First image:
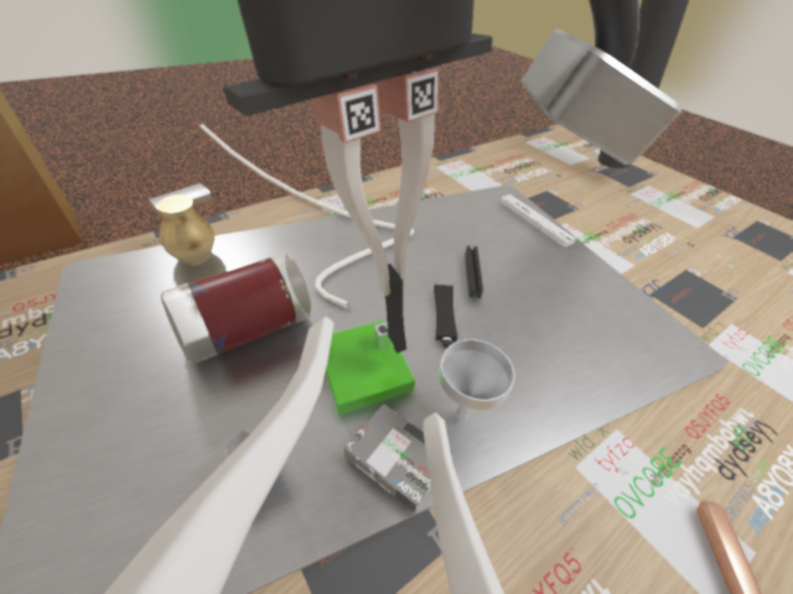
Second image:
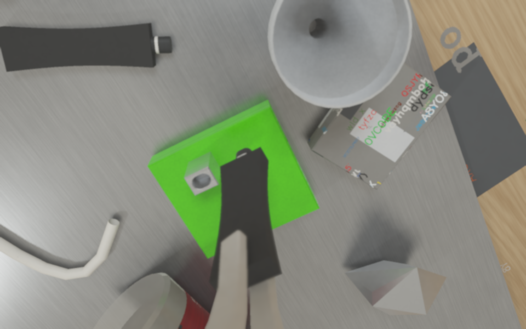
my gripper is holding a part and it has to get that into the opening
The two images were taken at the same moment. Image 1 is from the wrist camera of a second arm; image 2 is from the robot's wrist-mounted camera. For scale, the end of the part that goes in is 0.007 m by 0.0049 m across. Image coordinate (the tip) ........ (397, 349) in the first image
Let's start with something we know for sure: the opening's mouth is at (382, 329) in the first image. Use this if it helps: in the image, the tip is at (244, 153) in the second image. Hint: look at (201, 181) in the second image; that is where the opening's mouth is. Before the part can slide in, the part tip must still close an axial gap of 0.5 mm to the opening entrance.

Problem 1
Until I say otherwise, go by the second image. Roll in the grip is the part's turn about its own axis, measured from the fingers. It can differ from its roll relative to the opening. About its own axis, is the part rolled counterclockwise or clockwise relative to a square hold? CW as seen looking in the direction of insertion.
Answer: clockwise
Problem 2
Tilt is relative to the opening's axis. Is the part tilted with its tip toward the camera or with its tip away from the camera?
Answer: It's tilted 7° with its tip toward the camera.
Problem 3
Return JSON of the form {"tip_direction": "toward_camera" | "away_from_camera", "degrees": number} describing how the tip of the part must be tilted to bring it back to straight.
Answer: {"tip_direction": "away_from_camera", "degrees": 7}
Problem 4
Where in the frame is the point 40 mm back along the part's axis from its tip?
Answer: (244, 212)
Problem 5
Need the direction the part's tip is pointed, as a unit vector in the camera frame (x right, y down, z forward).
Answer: [-0.04, -0.49, 0.87]
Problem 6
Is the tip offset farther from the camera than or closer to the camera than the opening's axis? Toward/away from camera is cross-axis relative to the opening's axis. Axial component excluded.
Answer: closer
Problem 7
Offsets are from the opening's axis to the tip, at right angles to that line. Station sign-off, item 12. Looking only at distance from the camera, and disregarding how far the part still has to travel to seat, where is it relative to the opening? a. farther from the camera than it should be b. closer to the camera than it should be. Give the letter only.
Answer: b
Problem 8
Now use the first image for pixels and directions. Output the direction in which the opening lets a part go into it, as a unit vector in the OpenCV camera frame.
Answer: [-0.06, 0.71, 0.70]
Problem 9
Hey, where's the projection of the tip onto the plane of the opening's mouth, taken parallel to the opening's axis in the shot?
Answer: (397, 349)
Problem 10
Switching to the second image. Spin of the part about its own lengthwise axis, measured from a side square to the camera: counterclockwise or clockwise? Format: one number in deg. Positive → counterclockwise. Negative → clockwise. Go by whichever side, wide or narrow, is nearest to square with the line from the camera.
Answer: 28
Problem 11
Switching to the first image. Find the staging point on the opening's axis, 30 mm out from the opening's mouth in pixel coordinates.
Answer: (384, 299)
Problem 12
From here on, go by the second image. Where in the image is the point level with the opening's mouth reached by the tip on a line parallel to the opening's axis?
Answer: (244, 153)
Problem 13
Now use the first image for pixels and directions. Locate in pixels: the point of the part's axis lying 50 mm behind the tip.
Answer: (393, 297)
